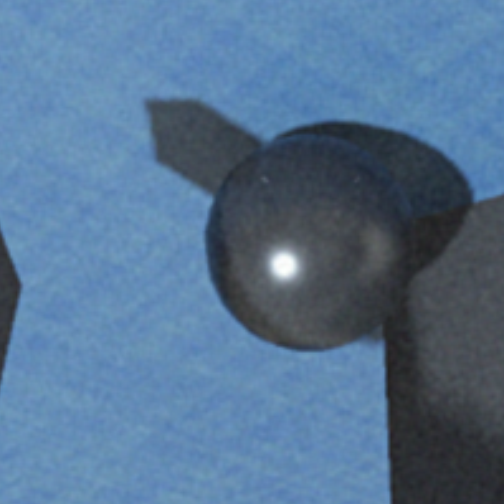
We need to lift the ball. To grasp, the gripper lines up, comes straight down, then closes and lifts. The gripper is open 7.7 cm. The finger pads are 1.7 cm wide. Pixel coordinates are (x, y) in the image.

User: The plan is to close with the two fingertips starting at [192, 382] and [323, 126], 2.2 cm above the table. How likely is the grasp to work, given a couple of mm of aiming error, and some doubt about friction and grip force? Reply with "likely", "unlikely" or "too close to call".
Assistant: too close to call
